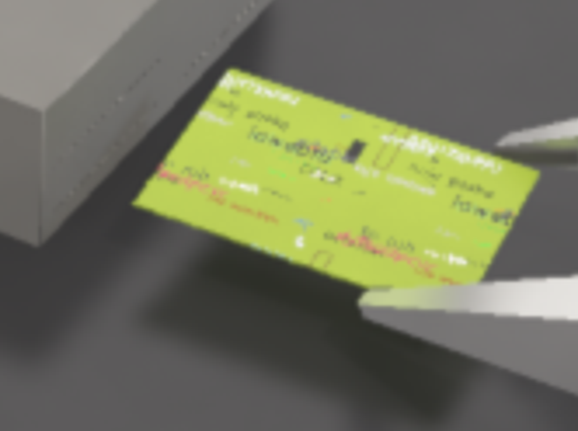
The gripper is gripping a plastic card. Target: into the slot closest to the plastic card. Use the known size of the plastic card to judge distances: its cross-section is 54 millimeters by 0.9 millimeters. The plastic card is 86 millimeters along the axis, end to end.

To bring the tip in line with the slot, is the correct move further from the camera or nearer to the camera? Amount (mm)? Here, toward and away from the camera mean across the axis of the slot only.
Unclear from this view: probably between 4.0 mm nearer and 7.0 mm further. A closer look or another angle would help.

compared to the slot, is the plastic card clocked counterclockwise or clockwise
counterclockwise

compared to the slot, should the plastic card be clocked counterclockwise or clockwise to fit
clockwise

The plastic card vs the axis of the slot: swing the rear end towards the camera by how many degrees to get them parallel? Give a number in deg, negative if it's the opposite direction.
1.2

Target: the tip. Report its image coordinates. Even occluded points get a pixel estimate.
(183, 135)

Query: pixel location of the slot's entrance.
(108, 111)

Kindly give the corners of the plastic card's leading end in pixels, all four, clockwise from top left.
(227, 71), (227, 74), (136, 201), (136, 199)

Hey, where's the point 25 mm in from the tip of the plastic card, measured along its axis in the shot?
(272, 165)

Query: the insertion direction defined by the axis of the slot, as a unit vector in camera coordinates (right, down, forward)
[-0.88, -0.36, 0.31]

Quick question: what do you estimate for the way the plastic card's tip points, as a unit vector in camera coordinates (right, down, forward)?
[-0.89, -0.34, 0.29]

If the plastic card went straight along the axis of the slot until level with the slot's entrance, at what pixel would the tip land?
(108, 107)

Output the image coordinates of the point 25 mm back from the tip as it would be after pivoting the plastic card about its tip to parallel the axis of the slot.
(271, 167)
